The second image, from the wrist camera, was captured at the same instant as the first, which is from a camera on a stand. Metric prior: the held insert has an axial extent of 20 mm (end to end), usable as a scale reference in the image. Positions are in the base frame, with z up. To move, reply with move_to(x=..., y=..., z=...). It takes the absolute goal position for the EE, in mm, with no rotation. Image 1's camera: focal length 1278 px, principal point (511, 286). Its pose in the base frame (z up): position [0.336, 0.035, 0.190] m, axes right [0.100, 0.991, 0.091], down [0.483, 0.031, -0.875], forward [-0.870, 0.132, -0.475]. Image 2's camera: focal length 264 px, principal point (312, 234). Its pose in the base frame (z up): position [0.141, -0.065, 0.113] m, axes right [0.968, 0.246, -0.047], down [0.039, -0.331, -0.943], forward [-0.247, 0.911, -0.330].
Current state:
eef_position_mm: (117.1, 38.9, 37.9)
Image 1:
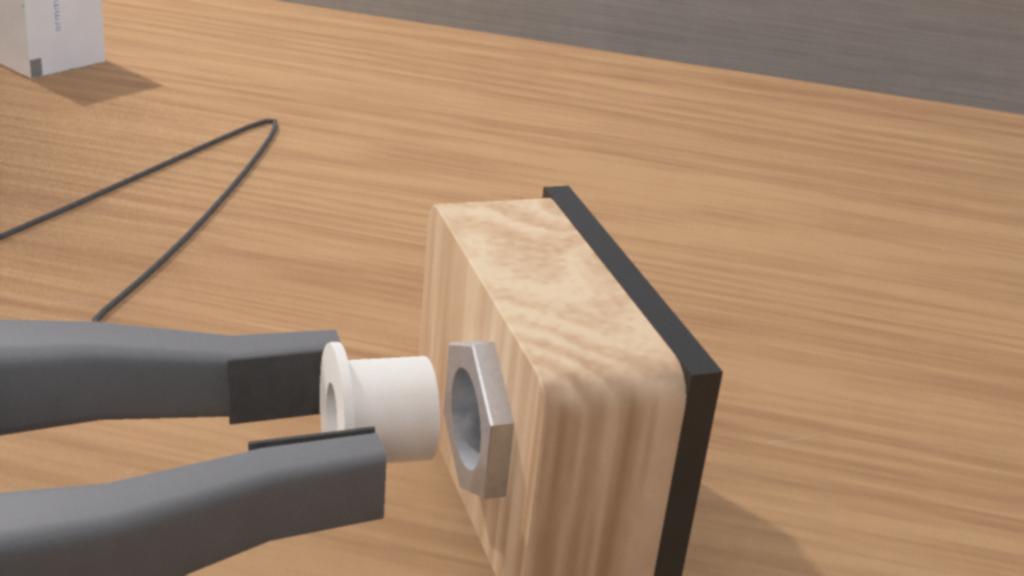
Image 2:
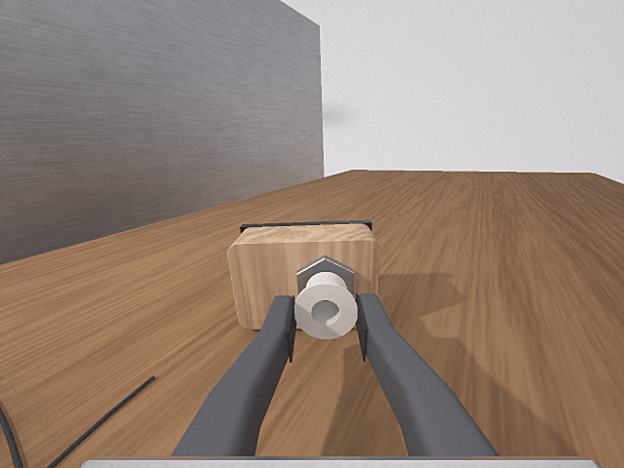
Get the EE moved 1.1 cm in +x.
move_to(x=128.1, y=38.9, z=37.9)
